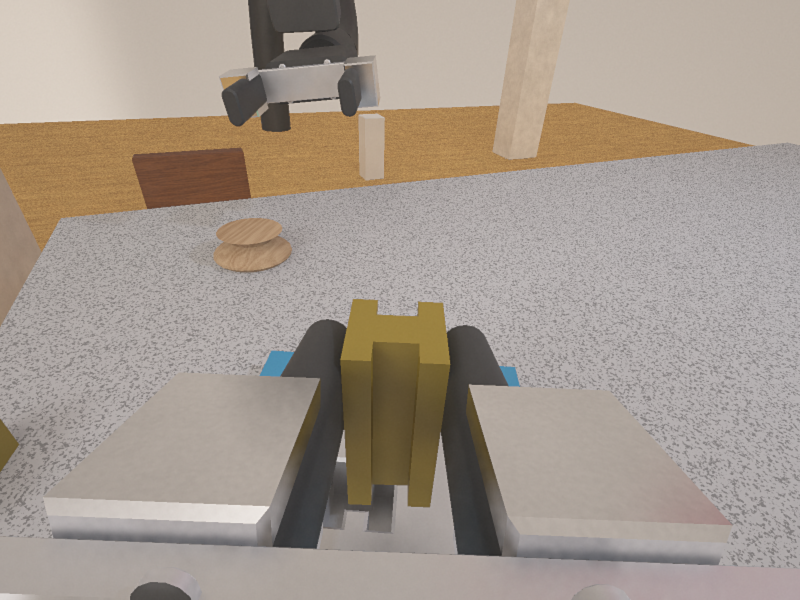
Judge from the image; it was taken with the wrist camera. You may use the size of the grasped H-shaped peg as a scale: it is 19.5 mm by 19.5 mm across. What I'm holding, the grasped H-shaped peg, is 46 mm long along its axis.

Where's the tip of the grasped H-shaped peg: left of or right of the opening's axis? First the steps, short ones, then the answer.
Tip at x=390, y=469, opening at x=359, y=492
Gap along the axis ≈ 23.0 mm
Pushed straight in, it lands at x=388, y=517
Its miss has a component of 29.7 px right
Scale that way ≈ 3.4 px/mm
Offset = 29.7 / 3.4 = 8.7 mm
Answer: right
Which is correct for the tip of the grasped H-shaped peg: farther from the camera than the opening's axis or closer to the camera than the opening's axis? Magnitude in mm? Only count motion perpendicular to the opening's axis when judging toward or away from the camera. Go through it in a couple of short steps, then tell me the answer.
Tip at x=390, y=469, opening at x=359, y=492
Gap along the axis ≈ 23.0 mm
Pushed straight in, it lands at x=388, y=517
Its miss has a component of 26.1 px closer to the camera
Scale that way ≈ 3.26 px/mm
Offset = 26.1 / 3.26 = 8.0 mm
Answer: closer, 8.0 mm
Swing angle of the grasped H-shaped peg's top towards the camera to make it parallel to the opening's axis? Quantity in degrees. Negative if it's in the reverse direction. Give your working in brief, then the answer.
If it were straight, the grasped H-shaped peg would be seen about 34° from end-on
It's seen about 34° from end-on
Its top leans 34 - 34 = 0°
Answer: 0
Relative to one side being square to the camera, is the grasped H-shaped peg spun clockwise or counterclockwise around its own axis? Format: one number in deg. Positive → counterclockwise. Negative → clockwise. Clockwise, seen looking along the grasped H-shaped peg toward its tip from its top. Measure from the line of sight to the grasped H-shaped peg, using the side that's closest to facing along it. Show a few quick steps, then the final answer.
Across its tip, its midline runs from x=352, y=467 to x=428, y=470
Square to the camera, that would run from x=352, y=467 to x=428, y=470
So it's rolled about 0°
Answer: 0
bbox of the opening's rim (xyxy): [317, 459, 395, 529]
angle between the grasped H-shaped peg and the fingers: 74 degrees
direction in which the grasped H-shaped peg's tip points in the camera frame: [-0.04, 0.83, 0.56]
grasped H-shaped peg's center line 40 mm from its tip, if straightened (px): x=395, y=350
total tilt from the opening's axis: 0 degrees
